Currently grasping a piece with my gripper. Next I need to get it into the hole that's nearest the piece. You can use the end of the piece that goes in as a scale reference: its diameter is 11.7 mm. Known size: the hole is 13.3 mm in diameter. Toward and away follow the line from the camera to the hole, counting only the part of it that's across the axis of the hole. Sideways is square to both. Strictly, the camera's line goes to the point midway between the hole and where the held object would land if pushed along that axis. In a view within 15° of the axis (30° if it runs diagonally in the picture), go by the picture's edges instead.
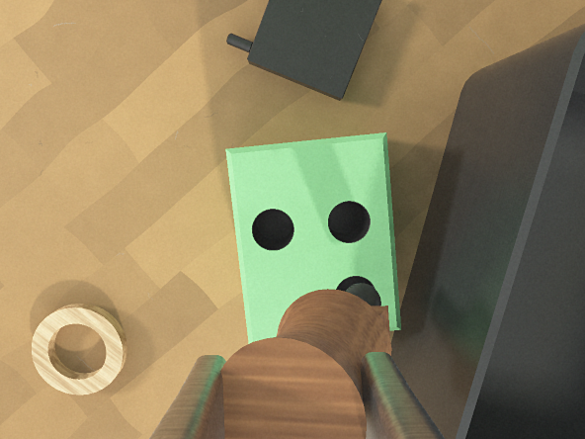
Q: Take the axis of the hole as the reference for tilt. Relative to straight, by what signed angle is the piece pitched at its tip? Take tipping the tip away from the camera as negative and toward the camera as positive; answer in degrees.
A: -9°

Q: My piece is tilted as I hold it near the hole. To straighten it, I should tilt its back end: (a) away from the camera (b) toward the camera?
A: a

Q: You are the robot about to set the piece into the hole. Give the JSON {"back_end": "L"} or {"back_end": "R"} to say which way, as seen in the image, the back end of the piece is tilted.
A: {"back_end": "L"}

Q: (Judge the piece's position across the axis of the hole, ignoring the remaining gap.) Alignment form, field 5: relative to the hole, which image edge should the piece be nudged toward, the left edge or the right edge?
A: Left edge

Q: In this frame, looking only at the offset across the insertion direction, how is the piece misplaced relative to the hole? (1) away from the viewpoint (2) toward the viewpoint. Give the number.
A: 2

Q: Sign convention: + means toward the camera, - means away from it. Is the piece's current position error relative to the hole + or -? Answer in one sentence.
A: The error is +.
